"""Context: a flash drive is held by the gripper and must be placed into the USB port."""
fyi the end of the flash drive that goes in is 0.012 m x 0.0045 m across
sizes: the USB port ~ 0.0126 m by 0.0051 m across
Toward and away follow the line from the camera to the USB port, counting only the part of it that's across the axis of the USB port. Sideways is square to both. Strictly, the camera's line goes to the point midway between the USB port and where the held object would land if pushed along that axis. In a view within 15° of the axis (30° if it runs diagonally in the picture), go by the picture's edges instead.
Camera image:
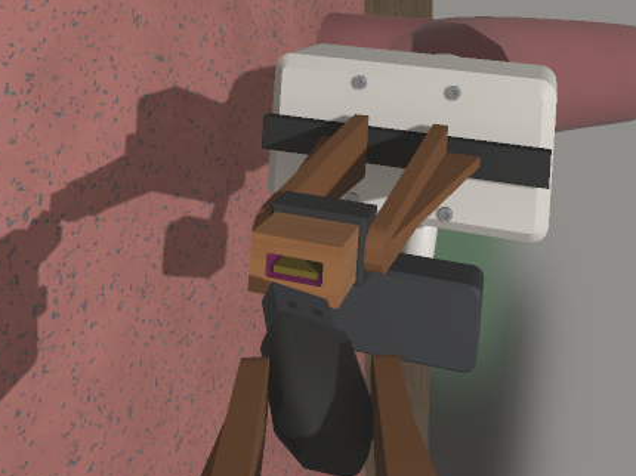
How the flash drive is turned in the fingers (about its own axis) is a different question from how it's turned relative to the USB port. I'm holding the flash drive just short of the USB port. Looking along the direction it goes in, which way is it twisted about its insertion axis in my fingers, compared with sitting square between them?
Clockwise

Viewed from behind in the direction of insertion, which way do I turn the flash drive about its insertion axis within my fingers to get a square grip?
Anticlockwise

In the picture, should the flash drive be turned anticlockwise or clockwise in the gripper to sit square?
anticlockwise

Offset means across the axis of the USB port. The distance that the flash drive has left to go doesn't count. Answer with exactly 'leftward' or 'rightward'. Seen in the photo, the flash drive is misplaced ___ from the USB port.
rightward

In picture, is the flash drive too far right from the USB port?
Yes

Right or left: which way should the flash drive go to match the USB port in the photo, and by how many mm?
Left, 3.9 mm

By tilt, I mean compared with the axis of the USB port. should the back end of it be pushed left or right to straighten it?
left

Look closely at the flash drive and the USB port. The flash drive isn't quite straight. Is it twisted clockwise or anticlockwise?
clockwise

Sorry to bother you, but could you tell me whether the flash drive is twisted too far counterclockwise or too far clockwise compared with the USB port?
Clockwise

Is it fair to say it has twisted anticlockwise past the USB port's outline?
No

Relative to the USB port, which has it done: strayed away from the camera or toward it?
toward

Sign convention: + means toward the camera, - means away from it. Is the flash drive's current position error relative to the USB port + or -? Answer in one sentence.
The error is +.

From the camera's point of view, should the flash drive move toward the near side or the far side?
Toward the far side.
